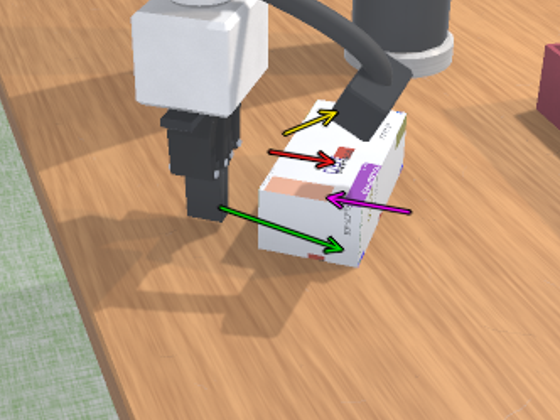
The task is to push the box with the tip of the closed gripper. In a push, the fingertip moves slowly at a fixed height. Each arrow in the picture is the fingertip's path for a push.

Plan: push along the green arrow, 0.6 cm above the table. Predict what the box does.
It slides, and turns counterclockwise by about 45° (seen from above).
